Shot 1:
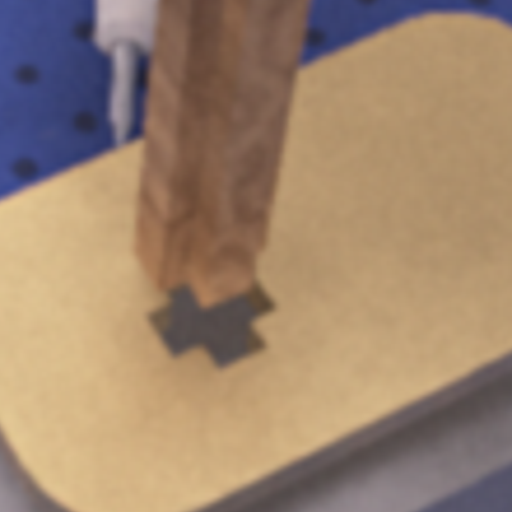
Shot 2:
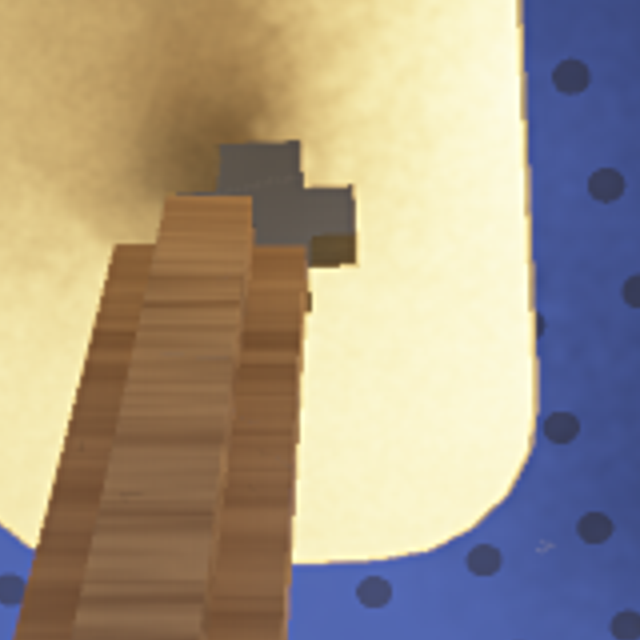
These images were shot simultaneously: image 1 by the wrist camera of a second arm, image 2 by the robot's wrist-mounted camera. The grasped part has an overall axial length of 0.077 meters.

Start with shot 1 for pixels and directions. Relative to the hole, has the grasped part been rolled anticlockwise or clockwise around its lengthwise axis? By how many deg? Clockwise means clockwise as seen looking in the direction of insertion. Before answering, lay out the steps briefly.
Across its tip, its midline runs from (145, 272) to (251, 229)
Matched to the hole, that would run from (147, 274) to (249, 227)
So it's rolled about 4° clockwise
Answer: clockwise, 4 degrees
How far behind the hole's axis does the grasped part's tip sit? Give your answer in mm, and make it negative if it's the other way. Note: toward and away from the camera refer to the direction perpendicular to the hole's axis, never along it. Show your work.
Shot 1: tip at (198, 250), hole at (211, 311)
Shot 2: tip at (210, 284), hole at (263, 230)
Let g be the gap along the axis, d the offset away from shot 1's camera, and s the offset to the right in shot 1
s ≈ -2.0 mm
In shot 1 it looks 5.4 mm out along the axis: 0.53 g + 0.85 d + 0.01 s = 5.4
In shot 2 it looks 3.5 mm out along the axis: 0.41 g - 0.45 d - 0.8 s = 3.5
Solving: g = 6.9 mm, d = 2.1 mm
Answer: 2.1
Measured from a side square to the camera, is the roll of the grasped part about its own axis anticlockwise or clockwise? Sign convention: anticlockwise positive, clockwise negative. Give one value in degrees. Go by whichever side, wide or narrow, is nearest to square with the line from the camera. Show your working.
Across its tip, its midline runs from (145, 272) to (251, 229)
Square to the camera, that would run from (138, 241) to (259, 260)
So it's rolled about 35° anticlockwise
Answer: 35
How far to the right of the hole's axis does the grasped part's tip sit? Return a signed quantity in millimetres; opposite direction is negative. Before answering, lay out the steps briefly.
Tip at (198, 250), hole at (211, 311)
Gap along the axis ≈ 7.0 mm
Pushed straight in, it lands at (193, 290)
Its miss has a component of 20.7 px to the left
Scale that way ≈ 10.52 px/mm
Offset = 20.7 / 10.52 = 2.0 mm
Answer: -2.0
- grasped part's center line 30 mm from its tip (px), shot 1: (226, 54)
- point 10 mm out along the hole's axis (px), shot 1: (219, 254)
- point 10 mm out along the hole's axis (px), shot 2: (255, 301)
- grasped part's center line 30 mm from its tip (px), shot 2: (167, 564)
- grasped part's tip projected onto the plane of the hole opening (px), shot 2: (217, 236)
